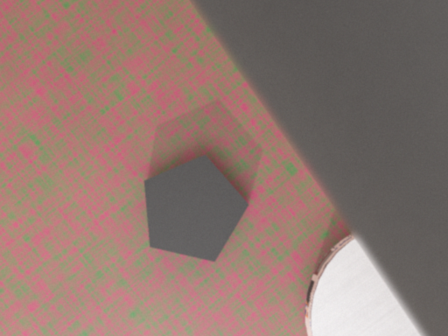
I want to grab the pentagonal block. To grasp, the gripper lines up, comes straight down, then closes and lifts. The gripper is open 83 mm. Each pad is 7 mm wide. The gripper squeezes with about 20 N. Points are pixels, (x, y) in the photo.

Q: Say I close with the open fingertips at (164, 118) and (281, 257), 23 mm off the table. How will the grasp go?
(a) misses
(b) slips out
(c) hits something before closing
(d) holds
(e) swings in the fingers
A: a
